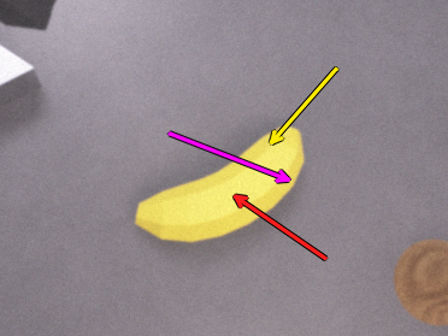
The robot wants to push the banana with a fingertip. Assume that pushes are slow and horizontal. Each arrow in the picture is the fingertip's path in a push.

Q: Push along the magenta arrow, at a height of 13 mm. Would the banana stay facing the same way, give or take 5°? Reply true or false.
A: false
